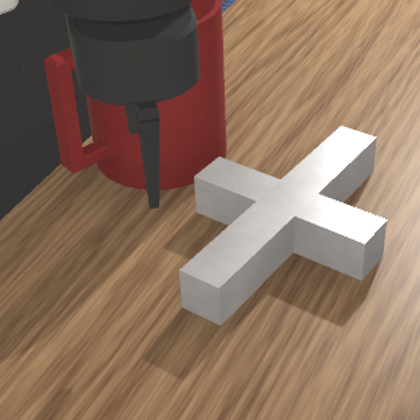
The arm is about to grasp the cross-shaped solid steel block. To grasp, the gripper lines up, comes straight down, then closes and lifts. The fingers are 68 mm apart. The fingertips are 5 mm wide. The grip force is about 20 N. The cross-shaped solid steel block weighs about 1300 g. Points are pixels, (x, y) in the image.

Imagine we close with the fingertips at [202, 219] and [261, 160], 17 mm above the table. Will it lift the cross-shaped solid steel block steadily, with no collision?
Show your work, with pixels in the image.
Way in: clear.
The fingers overlap it by 9 mm from their tips.
Width at the pads: 25 mm
Once gripped, the pads press on it head-on.
Weight: about 1300 g
Center of mass: [287, 215], 38 mm horizontally from the middle of where it's gripped
That's more twist than the pads can resist.
Answer: No
